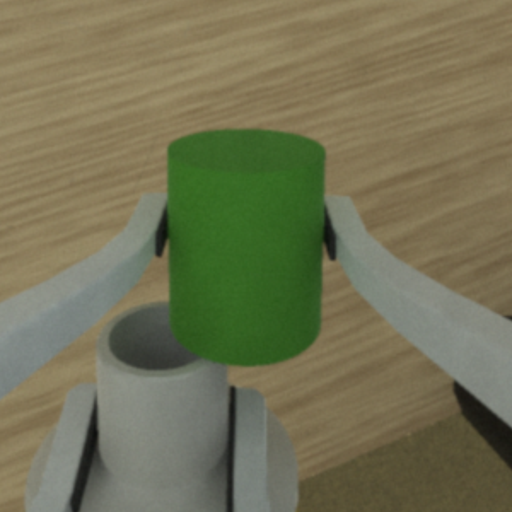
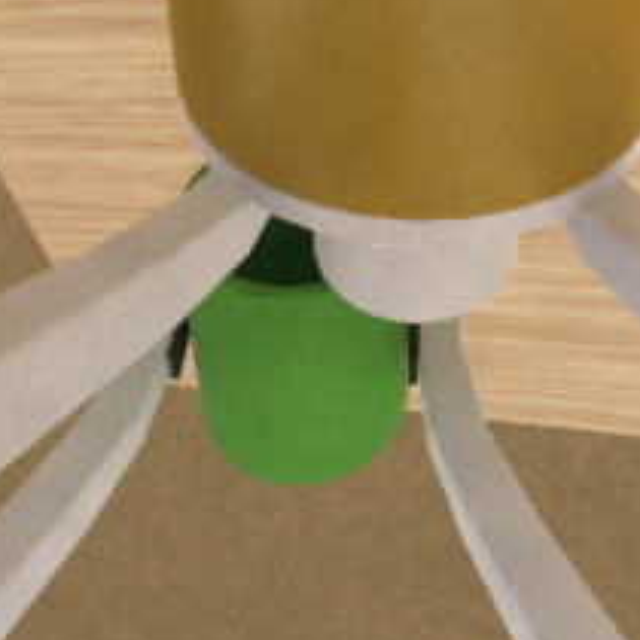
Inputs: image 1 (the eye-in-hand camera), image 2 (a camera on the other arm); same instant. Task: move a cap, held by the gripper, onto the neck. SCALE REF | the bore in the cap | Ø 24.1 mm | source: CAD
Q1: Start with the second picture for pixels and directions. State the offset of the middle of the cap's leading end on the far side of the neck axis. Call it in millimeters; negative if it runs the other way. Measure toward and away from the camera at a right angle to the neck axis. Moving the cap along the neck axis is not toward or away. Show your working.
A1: The second picture: leading end at (294, 203), neck at (415, 240)
The first picture: leading end at (244, 318), neck at (162, 335)
Let g be the gap along the axis, d the offset away from the second picture's camera, and s the offset to the right in the second picture
s ≈ -13.7 mm
In the second picture it looks -3.8 mm out along the axis: 0.68 g - 0.73 d - 0.06 s = -3.8
In the first picture it looks 1.8 mm out along the axis: 0.84 g + 0.53 d + 0.13 s = 1.8
Solving: g = 0.2 mm, d = 6.5 mm
=> +6.5
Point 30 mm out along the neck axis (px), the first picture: (159, 167)
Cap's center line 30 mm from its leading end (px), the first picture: (245, 158)
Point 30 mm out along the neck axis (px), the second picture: (413, 413)
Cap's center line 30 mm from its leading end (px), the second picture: (304, 373)
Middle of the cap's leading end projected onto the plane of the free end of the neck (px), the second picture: (294, 202)
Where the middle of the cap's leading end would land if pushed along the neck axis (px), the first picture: (244, 319)
